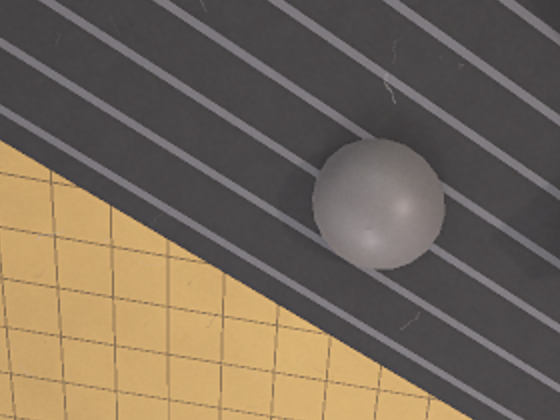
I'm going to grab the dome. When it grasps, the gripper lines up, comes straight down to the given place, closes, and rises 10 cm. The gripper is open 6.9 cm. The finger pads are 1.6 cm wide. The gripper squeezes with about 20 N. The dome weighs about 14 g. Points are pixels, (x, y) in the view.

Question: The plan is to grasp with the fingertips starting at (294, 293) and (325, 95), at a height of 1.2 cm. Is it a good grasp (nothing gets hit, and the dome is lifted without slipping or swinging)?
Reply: No.
